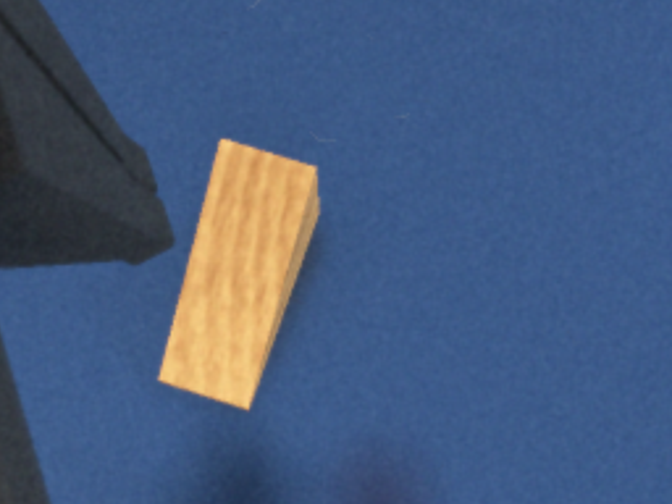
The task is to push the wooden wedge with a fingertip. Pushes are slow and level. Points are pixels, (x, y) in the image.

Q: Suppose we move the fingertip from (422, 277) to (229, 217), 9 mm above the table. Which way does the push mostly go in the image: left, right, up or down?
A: left

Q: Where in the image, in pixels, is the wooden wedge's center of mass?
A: (247, 256)

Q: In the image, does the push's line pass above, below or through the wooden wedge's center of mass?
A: Above it

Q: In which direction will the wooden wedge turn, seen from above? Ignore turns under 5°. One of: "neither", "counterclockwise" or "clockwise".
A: counterclockwise
